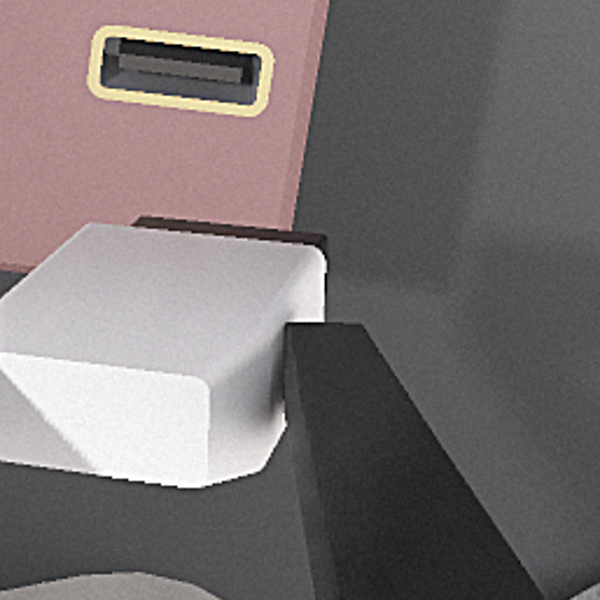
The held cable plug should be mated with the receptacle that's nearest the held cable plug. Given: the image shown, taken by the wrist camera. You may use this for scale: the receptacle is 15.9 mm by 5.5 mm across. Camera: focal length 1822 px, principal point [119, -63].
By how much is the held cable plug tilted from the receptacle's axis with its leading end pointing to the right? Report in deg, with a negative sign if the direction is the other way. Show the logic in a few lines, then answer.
Leading end at [231, 254]
30 mm back along its center line: [123, 387]
If it were straight, that would be at [251, 462]
The difference has a component of 122.3 px to the left
At about 15.81 px/mm, that's 122.3 / 15.81 = 7.7 mm
Its back end leans asin(7.7 / 30) = 15° that way, so its leading end points to the right
So: 15

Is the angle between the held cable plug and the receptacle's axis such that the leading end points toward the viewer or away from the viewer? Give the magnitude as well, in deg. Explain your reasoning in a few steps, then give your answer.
Leading end at [231, 254]
30 mm back along its center line: [123, 387]
If it were straight, that would be at [251, 462]
The difference has a component of 70.7 px toward the viewer
At about 14.1 px/mm, that's 70.7 / 14.1 = 5.0 mm
Its back end leans asin(5.0 / 30) = 10° that way, so its leading end points away from the viewer
So: Away, 10°

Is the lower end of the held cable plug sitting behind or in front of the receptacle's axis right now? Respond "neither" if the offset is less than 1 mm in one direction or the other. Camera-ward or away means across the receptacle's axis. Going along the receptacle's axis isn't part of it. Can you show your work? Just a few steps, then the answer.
Leading end at [231, 254], receptacle at [180, 70]
Gap along the axis ≈ 39.9 mm
Pushed straight in, it lands at [214, 80]
Its miss has a component of 12.2 px away from the viewer
Scale that way ≈ 9.42 px/mm
Offset = 12.2 / 9.42 = 1.3 mm
So: Behind

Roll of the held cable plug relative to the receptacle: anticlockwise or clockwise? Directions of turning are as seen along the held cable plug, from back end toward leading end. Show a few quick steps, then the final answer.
Across its leading end, its midline runs from [137, 244] to [328, 265]
Matched to the receptacle, that would run from [138, 232] to [326, 277]
So it's rolled about 7° anticlockwise
So: Anticlockwise

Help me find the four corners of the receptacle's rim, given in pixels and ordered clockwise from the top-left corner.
[104, 34], [263, 54], [255, 106], [98, 86]

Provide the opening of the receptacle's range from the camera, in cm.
18.3 cm

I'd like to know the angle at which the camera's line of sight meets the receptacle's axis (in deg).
20°

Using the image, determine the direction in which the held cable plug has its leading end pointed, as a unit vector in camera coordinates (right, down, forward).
[0.29, -0.11, 0.95]

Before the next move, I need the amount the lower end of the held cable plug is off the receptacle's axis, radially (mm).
3.6 mm
